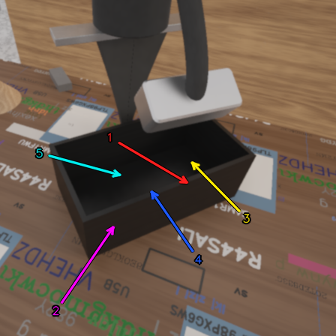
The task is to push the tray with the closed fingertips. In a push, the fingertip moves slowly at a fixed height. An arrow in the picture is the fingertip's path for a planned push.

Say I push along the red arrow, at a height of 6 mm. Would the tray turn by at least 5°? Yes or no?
Yes
